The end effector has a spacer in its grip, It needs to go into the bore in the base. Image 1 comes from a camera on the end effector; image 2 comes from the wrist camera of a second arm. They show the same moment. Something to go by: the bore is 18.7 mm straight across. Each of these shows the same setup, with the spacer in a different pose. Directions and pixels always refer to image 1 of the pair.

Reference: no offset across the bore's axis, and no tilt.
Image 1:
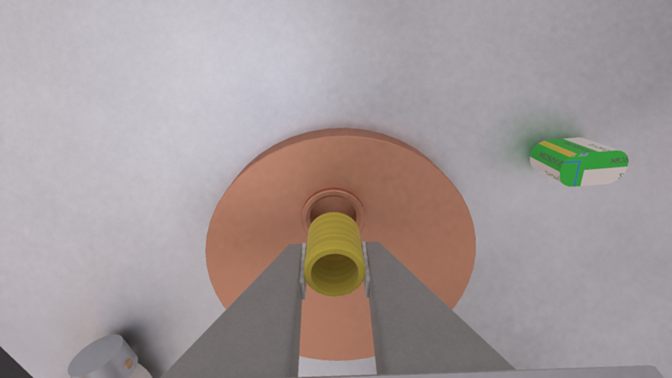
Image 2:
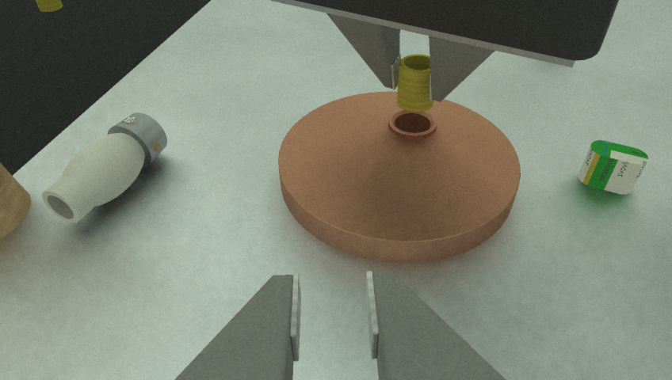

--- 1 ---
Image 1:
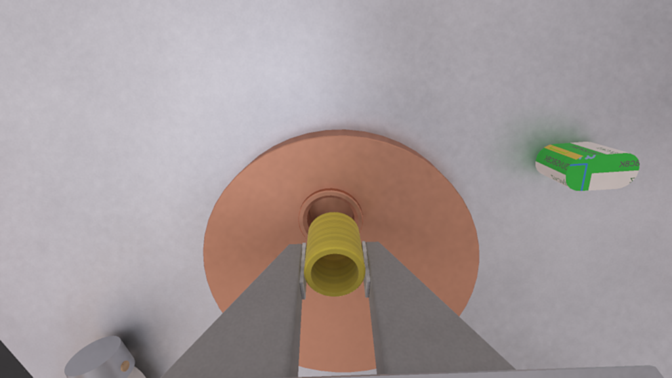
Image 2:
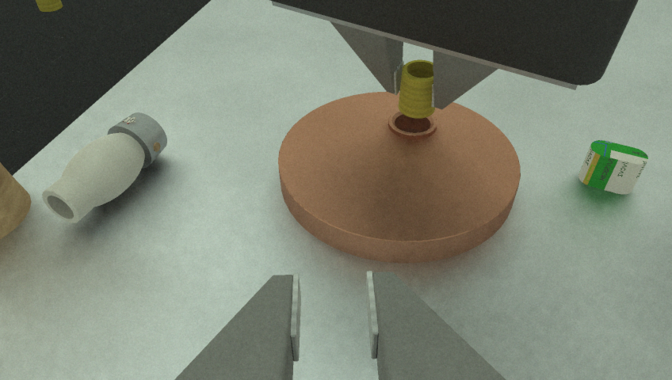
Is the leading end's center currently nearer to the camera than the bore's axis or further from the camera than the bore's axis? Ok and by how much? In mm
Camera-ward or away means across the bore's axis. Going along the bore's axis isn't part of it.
further, 1 mm
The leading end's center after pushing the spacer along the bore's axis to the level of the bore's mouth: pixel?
(334, 223)

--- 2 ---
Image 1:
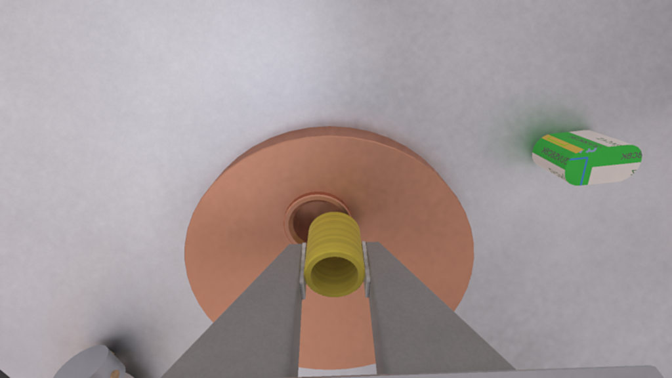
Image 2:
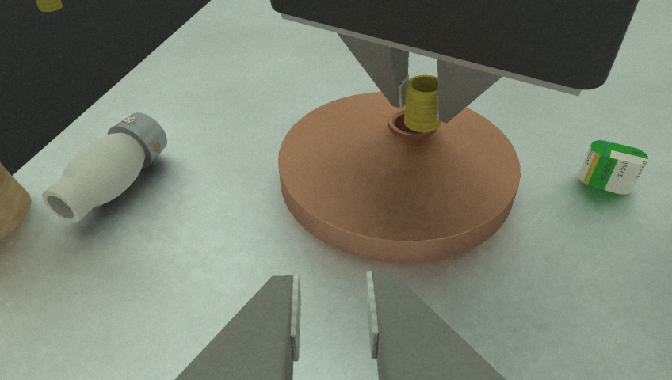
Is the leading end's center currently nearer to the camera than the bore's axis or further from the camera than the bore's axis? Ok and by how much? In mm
further, 2 mm
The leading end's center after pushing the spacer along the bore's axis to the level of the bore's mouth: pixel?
(334, 230)
